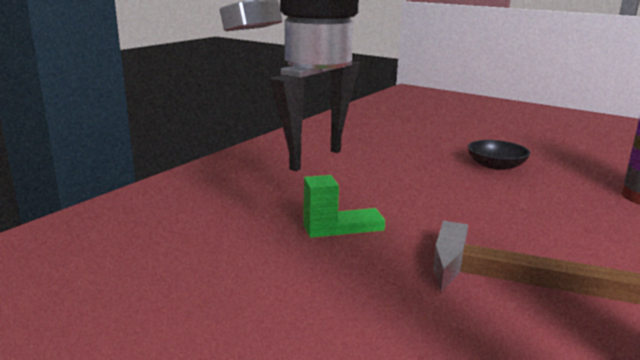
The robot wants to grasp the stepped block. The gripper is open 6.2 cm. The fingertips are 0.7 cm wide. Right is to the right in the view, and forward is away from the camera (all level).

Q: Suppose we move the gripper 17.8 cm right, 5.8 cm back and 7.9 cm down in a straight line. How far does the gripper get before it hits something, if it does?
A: About 15.7 cm
